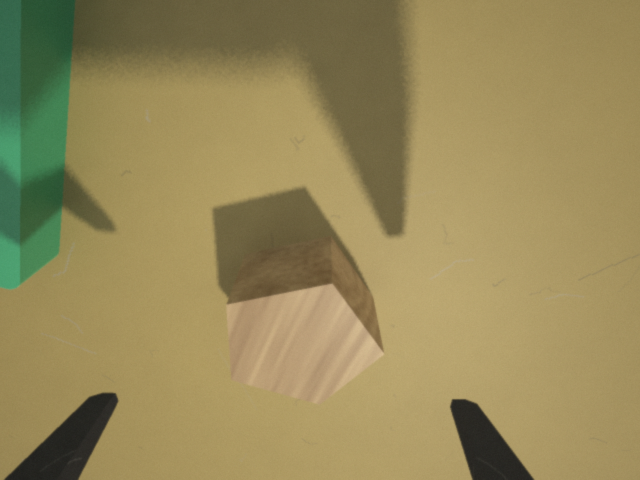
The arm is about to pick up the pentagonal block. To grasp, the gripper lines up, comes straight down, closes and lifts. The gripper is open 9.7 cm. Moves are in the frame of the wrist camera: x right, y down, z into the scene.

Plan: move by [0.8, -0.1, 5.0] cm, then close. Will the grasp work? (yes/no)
no

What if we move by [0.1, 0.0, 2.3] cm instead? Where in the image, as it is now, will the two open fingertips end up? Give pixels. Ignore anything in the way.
[158, 368] and [431, 372]

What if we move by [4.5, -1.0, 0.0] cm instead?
[272, 361] and [606, 367]

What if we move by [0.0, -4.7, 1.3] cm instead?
[139, 236] and [436, 241]
